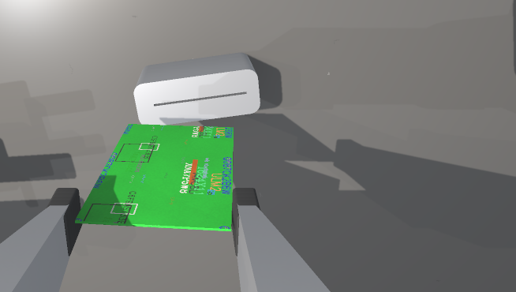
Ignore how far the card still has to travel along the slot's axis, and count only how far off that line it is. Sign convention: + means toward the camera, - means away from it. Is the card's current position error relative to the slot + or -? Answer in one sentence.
The error is -.

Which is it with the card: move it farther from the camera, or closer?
Move it closer to the camera, 3 mm.

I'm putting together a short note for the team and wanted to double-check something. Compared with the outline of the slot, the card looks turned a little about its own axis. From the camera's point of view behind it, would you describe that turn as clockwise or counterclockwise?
Clockwise

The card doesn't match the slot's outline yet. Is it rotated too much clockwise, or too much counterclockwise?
It's rotated too much clockwise.

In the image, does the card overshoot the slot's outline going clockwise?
Yes.

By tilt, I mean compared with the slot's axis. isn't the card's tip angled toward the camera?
yes

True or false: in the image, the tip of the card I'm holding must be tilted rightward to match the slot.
False

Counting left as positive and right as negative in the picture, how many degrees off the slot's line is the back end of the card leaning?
5°

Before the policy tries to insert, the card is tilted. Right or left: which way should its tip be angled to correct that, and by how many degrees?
Left, 5 degrees

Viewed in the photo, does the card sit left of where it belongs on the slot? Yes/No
Yes

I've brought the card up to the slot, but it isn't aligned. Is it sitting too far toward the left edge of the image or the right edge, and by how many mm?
The left edge, 10 mm

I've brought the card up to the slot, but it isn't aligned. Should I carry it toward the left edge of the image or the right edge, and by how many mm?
The right edge, 10 mm
